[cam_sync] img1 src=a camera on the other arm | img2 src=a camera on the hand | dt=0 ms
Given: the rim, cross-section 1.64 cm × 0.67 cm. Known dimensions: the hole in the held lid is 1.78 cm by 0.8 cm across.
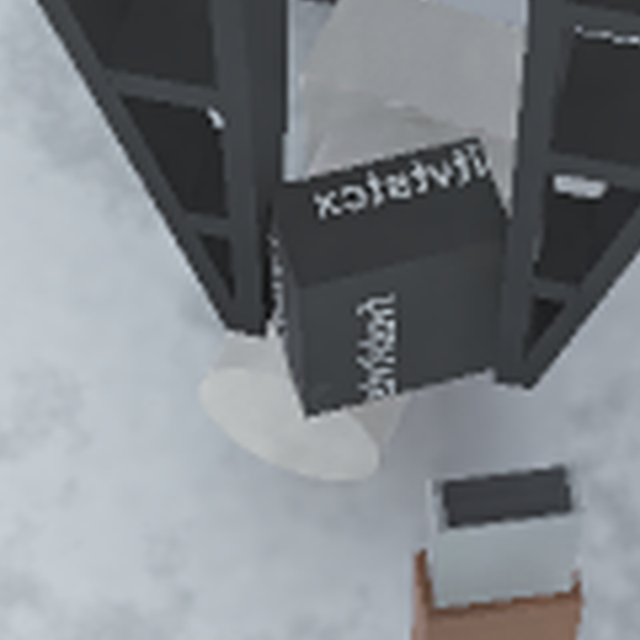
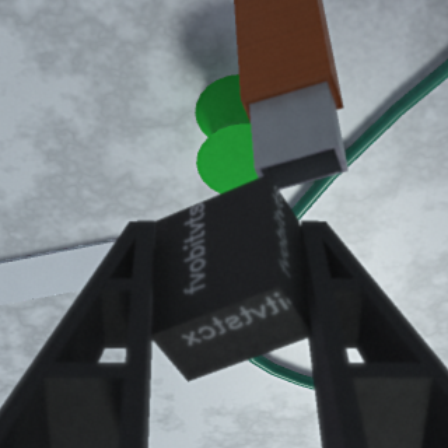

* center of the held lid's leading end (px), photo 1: [388, 346]
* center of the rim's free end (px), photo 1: [507, 497]
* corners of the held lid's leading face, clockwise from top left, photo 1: [274, 324], [469, 275], [503, 368], [305, 419]
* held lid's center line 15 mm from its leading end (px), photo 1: [388, 271]
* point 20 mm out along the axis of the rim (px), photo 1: [516, 411]
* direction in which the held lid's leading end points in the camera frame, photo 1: [-0.02, 0.46, 0.89]
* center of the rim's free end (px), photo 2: [301, 169]
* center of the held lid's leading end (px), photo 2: [226, 220]
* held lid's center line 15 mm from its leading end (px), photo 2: [229, 283]
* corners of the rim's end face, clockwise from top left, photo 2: [254, 168], [338, 144], [348, 171], [265, 194]
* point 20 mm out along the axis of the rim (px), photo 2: [311, 243]
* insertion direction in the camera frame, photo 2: [0.00, -0.60, 0.80]
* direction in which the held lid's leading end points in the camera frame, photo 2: [0.00, -0.60, 0.80]
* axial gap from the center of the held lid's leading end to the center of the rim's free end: 19.7 mm
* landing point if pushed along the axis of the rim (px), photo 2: [223, 149]
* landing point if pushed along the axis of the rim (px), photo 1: [387, 434]

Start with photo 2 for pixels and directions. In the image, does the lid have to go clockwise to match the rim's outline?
Yes.

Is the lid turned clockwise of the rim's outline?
No.

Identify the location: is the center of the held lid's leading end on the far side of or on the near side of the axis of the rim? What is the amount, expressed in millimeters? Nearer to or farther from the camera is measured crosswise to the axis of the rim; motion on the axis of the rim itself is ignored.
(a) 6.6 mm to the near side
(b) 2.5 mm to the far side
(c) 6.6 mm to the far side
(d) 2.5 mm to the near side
a

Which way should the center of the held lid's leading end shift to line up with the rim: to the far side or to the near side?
far side

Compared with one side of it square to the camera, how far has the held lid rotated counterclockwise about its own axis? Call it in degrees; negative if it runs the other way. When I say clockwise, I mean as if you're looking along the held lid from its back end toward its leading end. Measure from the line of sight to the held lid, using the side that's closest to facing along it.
26

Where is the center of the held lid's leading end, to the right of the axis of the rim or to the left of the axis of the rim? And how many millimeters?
14.2 mm left

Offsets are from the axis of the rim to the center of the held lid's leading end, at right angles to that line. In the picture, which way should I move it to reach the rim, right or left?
right

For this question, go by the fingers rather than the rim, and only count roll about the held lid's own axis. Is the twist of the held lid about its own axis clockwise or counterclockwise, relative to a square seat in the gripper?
counterclockwise

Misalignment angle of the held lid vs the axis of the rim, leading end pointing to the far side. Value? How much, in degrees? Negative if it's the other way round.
0
